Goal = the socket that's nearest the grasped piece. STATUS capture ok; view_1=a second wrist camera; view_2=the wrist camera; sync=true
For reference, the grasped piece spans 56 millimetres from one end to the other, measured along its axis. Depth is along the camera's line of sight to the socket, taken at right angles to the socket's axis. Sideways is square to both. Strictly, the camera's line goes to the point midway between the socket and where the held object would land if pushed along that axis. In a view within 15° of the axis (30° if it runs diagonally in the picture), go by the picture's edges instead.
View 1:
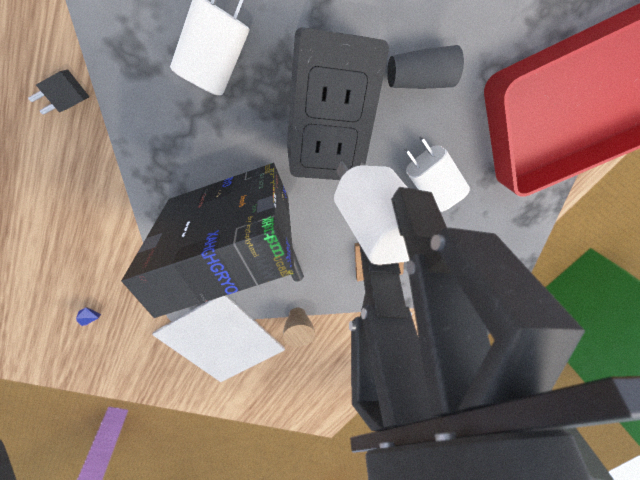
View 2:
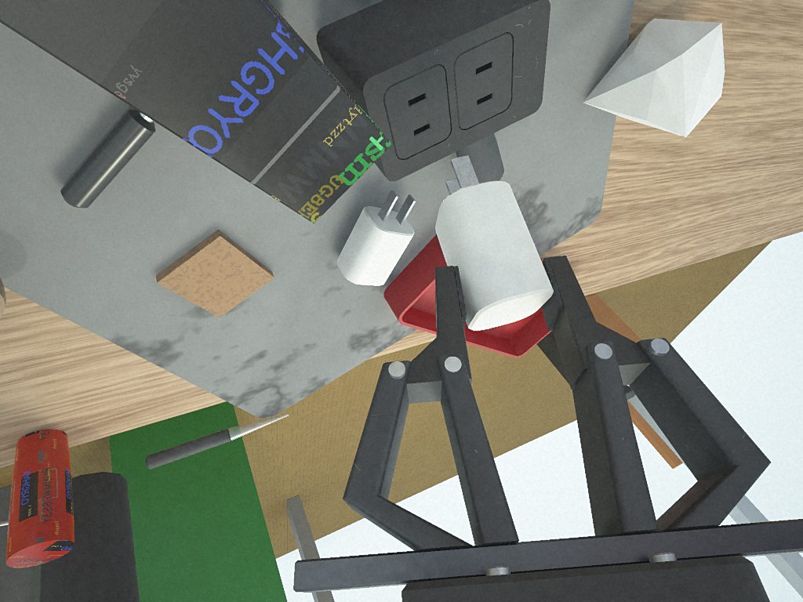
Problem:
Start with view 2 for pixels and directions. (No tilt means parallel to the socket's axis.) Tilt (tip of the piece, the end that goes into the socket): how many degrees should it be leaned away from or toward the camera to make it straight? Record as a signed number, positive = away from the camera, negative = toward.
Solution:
8.3°

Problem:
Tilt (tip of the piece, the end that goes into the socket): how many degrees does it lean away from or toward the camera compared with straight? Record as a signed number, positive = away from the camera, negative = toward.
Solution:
-8.3°

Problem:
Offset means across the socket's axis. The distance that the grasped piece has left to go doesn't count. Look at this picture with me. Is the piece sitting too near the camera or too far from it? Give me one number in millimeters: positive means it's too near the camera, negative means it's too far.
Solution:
-6 mm

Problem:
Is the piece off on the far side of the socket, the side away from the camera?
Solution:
Yes

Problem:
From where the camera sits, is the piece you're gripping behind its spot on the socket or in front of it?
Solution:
Behind

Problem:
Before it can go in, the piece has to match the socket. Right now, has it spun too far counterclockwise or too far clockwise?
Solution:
clockwise

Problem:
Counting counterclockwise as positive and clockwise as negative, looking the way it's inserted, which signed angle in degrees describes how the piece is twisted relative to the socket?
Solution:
-6.9°

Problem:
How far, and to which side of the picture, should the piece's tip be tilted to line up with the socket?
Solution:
19.5° to the left
